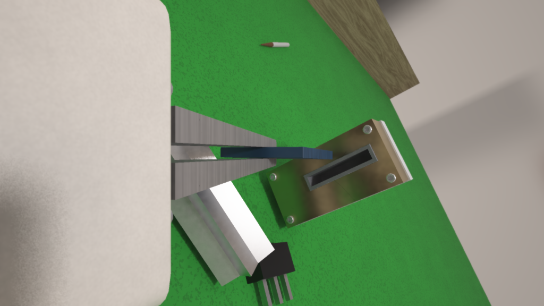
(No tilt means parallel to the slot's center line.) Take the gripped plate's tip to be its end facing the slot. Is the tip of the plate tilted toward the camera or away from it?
away
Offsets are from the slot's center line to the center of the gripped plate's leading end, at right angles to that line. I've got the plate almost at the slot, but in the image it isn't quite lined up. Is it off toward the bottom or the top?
top
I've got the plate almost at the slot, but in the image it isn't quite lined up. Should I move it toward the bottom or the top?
bottom
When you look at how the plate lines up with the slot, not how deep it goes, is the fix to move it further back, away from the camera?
No
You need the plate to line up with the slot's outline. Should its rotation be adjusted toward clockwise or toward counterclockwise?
It should be adjusted toward counterclockwise.
